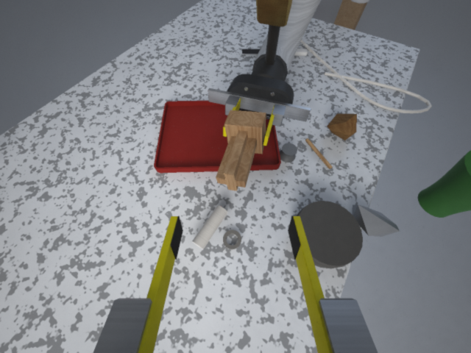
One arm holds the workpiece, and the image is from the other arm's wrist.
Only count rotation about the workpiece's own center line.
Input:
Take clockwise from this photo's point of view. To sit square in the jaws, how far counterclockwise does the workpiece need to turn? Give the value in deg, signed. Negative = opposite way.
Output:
-8

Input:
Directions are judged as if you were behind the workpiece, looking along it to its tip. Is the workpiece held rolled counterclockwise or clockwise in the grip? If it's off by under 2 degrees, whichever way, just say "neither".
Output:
Clockwise
